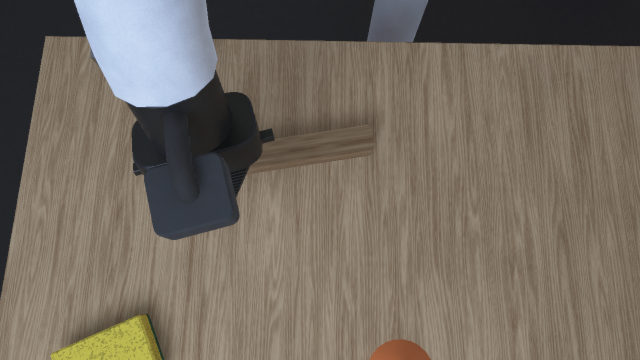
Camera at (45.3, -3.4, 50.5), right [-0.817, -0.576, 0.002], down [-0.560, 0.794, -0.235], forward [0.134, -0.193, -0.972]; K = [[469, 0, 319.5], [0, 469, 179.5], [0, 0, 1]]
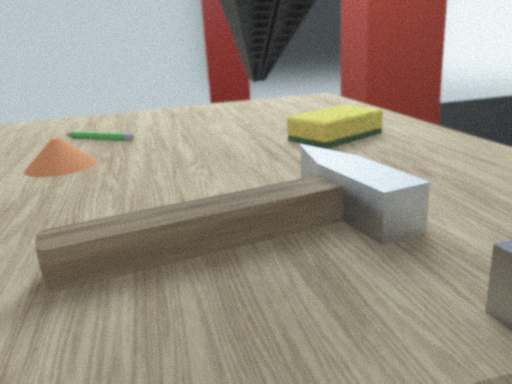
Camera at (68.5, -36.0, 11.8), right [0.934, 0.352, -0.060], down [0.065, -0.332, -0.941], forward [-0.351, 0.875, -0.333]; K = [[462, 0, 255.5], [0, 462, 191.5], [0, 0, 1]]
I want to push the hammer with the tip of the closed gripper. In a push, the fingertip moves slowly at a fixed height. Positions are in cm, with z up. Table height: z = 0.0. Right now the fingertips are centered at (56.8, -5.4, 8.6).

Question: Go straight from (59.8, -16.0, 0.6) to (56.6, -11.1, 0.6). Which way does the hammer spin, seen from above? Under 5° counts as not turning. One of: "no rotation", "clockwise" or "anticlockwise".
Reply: clockwise
